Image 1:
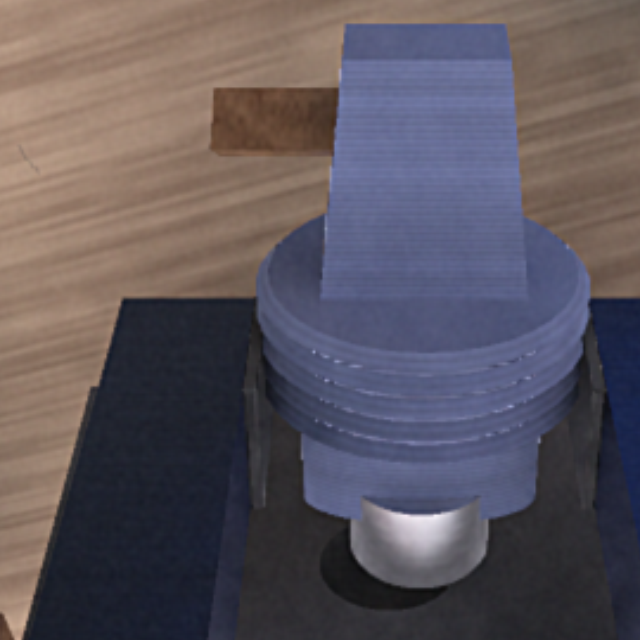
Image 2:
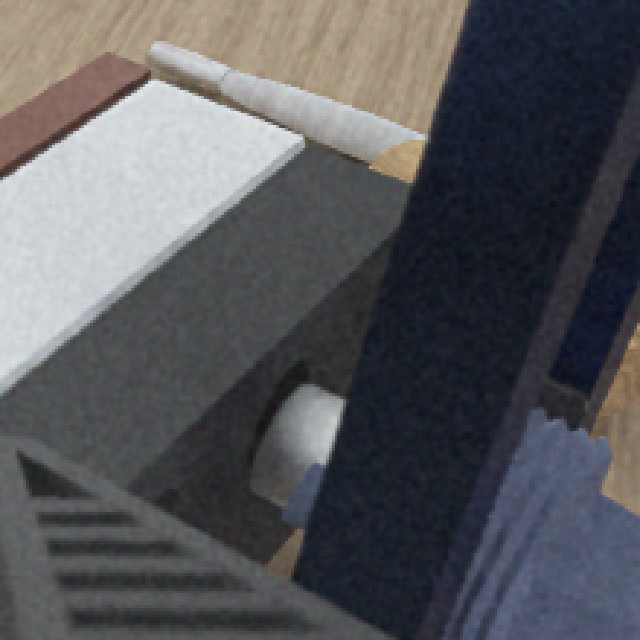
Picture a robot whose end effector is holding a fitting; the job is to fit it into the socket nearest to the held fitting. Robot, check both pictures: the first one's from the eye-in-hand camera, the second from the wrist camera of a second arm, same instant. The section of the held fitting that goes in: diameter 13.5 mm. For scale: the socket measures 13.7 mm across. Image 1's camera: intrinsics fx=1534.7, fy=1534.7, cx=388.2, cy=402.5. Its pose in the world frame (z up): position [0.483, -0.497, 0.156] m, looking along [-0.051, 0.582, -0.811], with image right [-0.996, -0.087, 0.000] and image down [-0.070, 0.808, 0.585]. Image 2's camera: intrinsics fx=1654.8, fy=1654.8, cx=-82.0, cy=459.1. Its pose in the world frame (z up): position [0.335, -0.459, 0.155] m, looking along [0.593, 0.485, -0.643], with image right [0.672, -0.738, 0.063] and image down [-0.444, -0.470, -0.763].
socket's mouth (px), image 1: (388, 562)
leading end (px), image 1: (418, 544)
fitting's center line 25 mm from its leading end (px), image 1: (422, 328)
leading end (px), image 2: (280, 437)
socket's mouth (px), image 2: (279, 414)
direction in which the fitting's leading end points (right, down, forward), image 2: [-0.79, -0.44, 0.42]
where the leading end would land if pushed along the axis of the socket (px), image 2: (266, 431)
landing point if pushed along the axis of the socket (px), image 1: (418, 557)
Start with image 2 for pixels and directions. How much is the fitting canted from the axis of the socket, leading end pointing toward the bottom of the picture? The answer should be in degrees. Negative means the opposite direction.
-1
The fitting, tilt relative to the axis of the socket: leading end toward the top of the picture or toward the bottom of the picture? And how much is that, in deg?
up, 1 degree
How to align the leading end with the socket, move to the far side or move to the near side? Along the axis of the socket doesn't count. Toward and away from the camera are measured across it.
far side
